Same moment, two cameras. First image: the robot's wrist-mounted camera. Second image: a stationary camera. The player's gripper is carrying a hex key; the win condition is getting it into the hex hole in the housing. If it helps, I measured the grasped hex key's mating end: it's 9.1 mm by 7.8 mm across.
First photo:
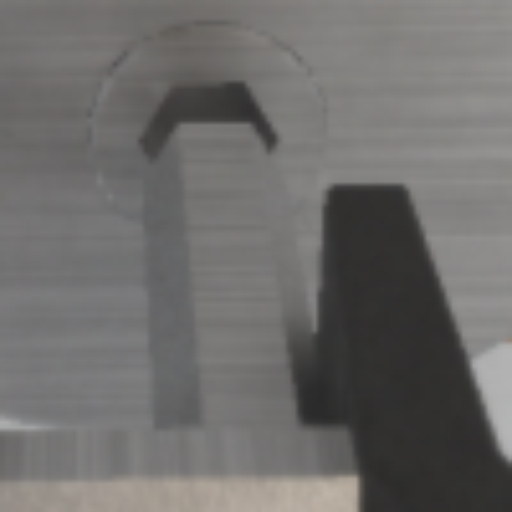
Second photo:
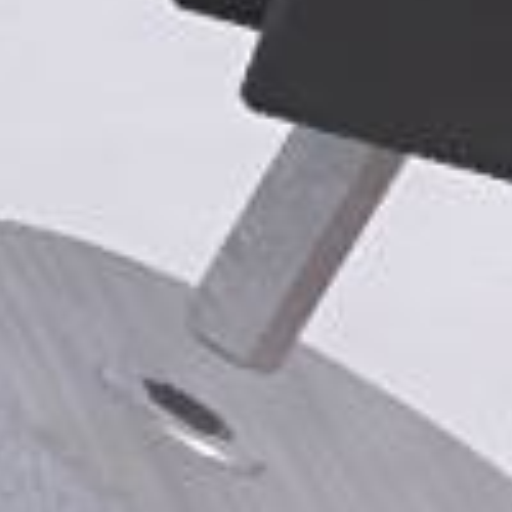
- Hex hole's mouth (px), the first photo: (208, 140)
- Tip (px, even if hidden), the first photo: (213, 177)
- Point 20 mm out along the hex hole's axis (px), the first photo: (226, 274)
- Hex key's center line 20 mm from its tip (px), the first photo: (230, 322)
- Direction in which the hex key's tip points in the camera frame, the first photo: [0.00, -0.43, 0.90]
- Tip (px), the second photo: (226, 347)
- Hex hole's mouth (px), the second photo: (187, 409)
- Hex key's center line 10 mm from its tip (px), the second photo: (289, 242)
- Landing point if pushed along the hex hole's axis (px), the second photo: (188, 409)
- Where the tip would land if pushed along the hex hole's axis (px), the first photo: (208, 140)
